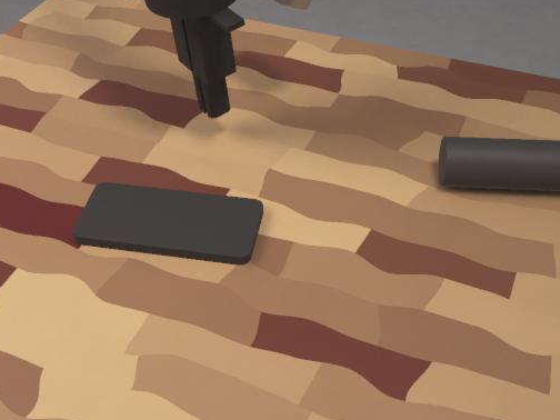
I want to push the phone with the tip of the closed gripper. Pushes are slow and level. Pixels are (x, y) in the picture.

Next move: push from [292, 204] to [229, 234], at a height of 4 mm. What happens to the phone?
It slides, and turns clockwise by about 15° (seen from above).
